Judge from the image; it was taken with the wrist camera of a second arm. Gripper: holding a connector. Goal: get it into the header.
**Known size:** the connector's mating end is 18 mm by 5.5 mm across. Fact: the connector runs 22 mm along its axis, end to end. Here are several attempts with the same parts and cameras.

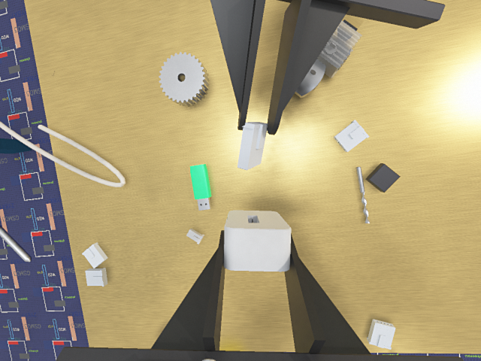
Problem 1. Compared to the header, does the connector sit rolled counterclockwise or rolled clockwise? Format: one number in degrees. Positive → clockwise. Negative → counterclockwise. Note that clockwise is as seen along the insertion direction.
25

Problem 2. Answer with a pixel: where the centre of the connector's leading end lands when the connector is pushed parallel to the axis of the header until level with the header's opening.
(248, 220)

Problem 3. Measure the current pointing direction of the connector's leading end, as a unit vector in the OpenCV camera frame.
[-0.15, 0.93, 0.34]

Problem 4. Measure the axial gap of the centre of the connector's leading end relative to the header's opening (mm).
28.7

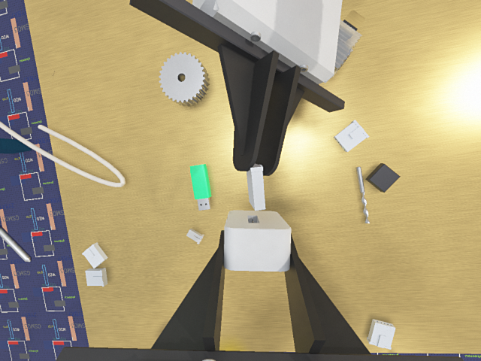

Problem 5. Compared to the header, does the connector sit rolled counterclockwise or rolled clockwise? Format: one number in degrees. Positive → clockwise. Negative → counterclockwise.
-7

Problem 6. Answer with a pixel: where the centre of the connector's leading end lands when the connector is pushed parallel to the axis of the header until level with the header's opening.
(256, 218)

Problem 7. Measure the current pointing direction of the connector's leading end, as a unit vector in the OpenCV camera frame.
[0.10, 0.98, 0.16]

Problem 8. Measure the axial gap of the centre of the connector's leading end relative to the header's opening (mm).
7.2

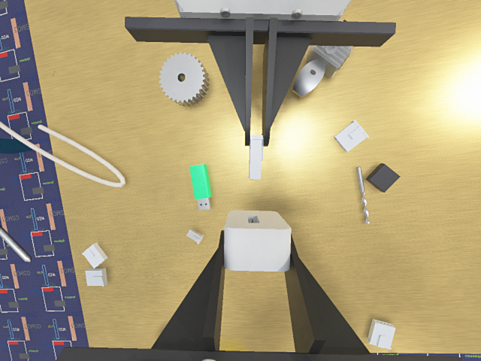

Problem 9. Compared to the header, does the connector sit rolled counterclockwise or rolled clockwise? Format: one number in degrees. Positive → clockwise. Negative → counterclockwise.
0

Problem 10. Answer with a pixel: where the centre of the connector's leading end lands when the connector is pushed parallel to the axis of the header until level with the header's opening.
(253, 218)

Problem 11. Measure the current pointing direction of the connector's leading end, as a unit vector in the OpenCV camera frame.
[-0.02, 1.00, 0.05]

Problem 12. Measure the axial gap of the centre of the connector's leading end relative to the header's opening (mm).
21.7

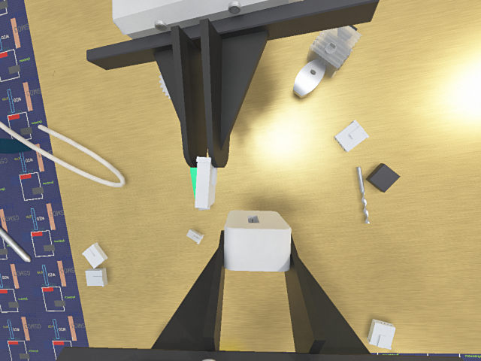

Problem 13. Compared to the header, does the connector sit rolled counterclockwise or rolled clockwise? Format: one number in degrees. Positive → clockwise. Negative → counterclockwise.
3

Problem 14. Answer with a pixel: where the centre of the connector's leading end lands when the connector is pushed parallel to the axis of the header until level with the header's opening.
(205, 224)

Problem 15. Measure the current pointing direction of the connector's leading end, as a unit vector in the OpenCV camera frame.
[-0.07, 1.00, 0.05]

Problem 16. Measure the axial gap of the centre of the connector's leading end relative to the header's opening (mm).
9.4

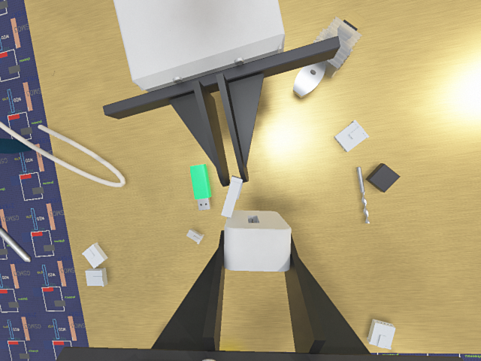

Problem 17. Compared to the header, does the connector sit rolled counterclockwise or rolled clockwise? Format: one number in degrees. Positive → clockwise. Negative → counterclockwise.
-2

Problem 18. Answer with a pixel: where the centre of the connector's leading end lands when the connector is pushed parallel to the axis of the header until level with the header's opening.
(226, 214)

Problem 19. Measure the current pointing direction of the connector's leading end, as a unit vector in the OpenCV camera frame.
[-0.28, 0.96, 0.05]

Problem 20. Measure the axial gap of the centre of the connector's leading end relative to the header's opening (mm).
0.9
